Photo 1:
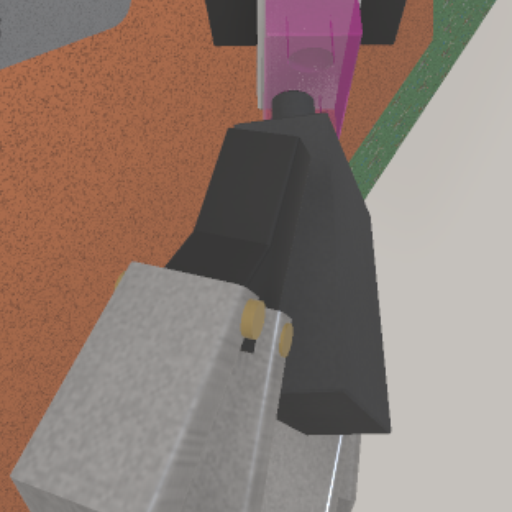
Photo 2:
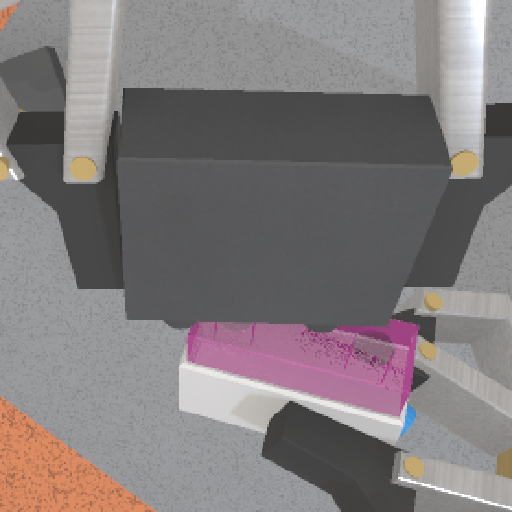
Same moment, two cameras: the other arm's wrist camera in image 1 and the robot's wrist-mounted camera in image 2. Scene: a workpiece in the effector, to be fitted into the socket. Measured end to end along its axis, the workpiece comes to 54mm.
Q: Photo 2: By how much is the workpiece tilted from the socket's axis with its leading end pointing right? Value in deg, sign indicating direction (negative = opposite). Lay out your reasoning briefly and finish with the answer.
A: Leading end at (250, 315)
50 mm back along its center line: (278, 143)
If it were straight, that would be at (271, 145)
The difference has a component of 6.2 px right
At about 6.14 px/mm, that's 6.2 / 6.14 = 1.0 mm
Its rear end leans asin(1.0 / 50) = 1° that way, so its leading end points left
Answer: -1
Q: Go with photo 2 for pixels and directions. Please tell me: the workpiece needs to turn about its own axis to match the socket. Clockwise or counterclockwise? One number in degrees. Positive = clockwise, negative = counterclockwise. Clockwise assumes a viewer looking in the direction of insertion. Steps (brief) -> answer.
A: Across its leading end, its midline runs from (161, 313) to (339, 317)
Matched to the socket, that would run from (165, 293) to (338, 338)
So it's rolled about 16° counterclockwise
Answer: 16
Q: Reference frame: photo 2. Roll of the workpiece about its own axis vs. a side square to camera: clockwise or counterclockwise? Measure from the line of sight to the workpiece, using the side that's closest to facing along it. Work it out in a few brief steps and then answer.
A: Across its leading end, its midline runs from (161, 313) to (339, 317)
Square to the camera, that would run from (163, 300) to (339, 330)
So it's rolled about 10° counterclockwise
Answer: counterclockwise
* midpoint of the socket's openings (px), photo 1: (306, 99)
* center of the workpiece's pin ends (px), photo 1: (308, 133)
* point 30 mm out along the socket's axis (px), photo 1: (315, 245)
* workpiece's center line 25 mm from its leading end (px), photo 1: (313, 247)
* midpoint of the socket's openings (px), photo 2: (303, 330)
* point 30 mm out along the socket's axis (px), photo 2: (323, 241)
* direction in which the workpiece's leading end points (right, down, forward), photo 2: [-0.01, 0.63, 0.78]
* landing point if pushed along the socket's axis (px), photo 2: (249, 320)
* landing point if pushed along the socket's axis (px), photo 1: (308, 125)
